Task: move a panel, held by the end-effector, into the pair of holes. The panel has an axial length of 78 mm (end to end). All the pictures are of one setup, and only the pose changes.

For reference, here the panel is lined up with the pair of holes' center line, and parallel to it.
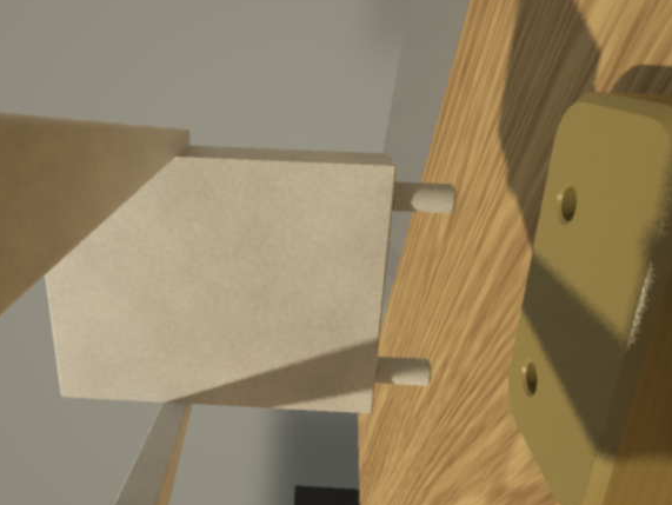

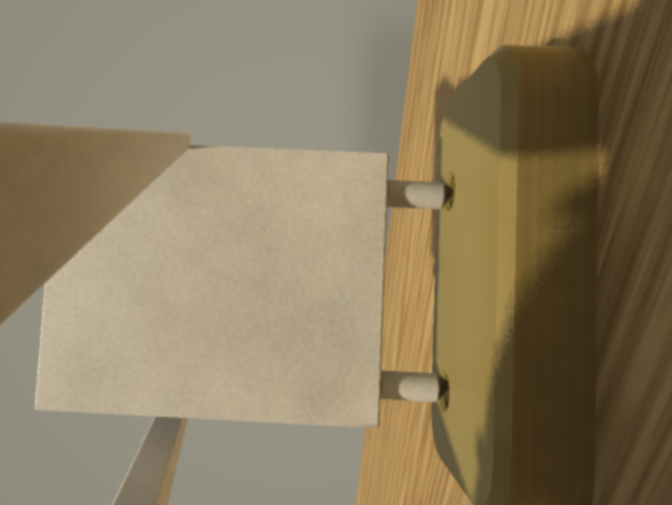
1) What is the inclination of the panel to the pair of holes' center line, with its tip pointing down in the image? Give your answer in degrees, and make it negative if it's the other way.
0
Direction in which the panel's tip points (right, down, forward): [1.00, 0.05, -0.02]

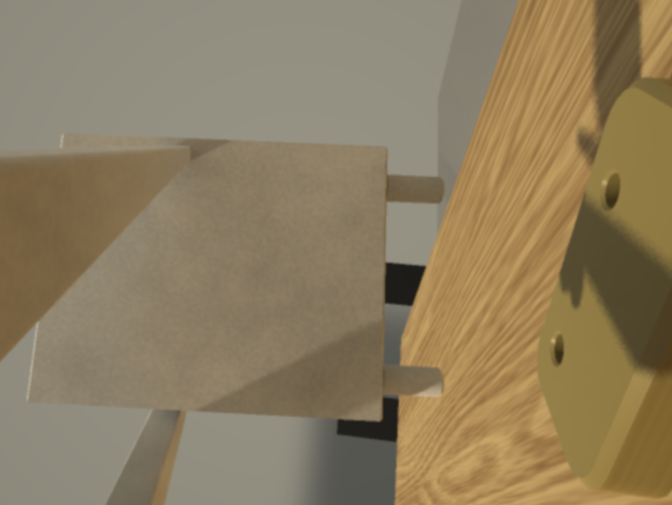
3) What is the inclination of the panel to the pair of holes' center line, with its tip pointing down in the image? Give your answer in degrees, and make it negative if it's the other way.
-3
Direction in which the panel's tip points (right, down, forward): [1.00, 0.05, -0.02]

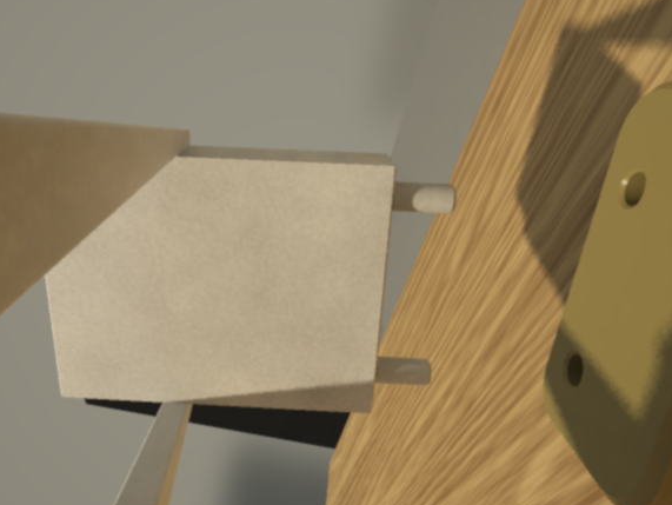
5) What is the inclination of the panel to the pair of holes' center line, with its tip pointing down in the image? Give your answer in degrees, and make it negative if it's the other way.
-8
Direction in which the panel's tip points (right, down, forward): [1.00, 0.05, -0.02]

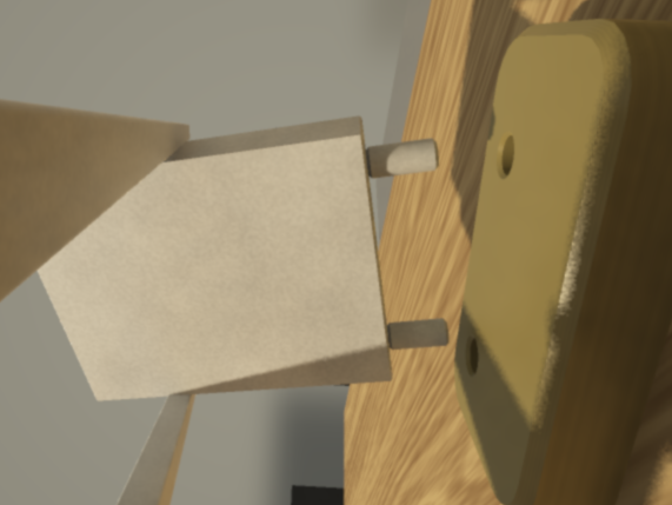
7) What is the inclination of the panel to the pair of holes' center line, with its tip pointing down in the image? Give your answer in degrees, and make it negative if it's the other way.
-9
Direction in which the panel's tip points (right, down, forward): [0.98, -0.11, -0.16]

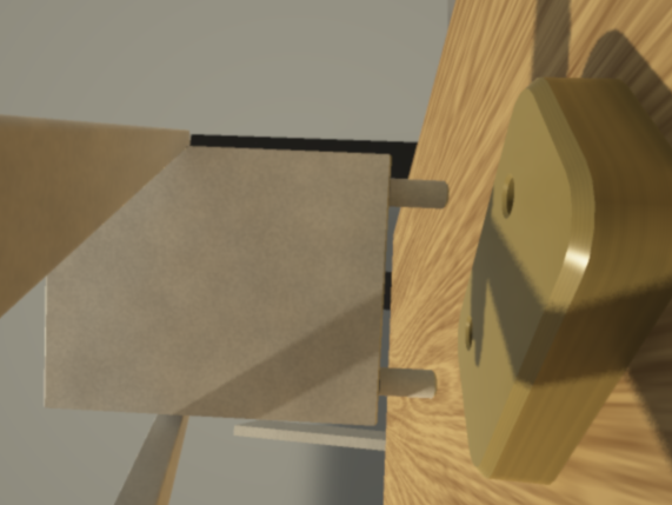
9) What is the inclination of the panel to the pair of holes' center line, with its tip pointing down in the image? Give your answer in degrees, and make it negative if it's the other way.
-1
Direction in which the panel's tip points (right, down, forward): [1.00, 0.05, -0.02]

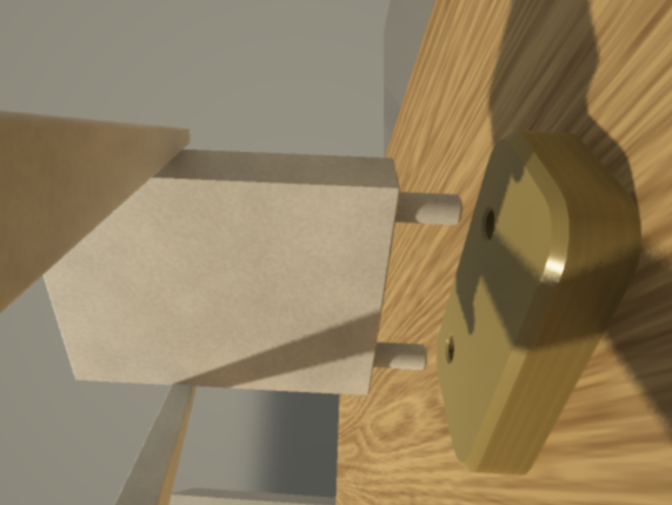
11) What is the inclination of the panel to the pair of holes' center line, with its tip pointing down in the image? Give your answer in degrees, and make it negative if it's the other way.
-1
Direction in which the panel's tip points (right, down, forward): [1.00, 0.05, -0.02]

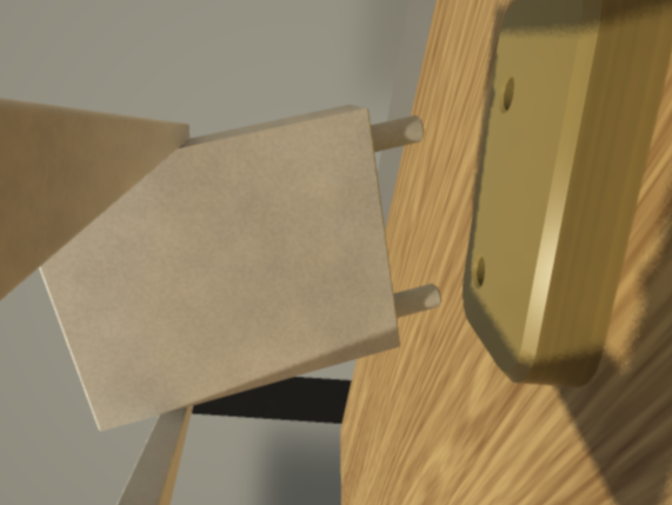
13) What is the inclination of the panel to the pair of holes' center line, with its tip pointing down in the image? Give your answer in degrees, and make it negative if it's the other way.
-16
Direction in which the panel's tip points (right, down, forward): [0.96, -0.24, 0.14]
